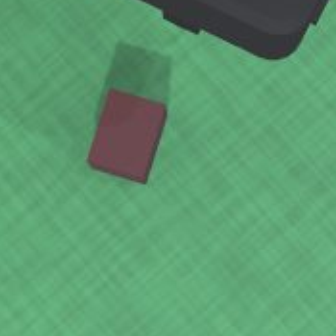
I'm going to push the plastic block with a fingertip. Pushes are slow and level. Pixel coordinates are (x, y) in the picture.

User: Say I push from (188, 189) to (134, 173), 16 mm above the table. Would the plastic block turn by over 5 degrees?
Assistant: Yes.
